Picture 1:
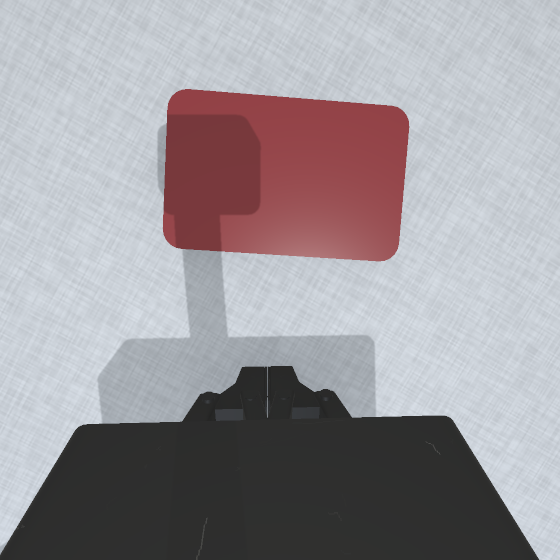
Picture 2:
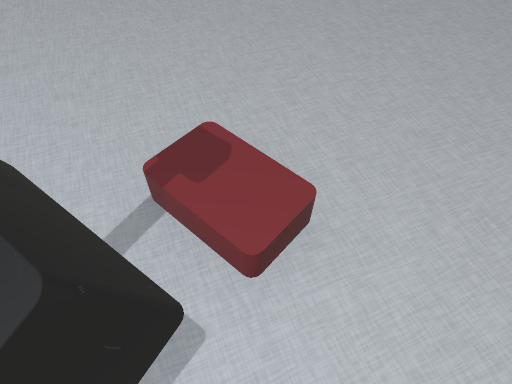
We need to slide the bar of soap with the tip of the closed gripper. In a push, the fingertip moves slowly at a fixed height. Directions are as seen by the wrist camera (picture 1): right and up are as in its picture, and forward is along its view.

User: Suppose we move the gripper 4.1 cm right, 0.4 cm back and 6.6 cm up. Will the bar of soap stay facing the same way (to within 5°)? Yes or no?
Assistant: No

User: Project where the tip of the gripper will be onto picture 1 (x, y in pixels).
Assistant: (366, 218)

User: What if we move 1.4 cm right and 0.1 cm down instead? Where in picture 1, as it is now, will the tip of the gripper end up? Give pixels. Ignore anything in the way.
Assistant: (300, 380)

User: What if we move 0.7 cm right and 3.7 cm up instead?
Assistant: (284, 289)
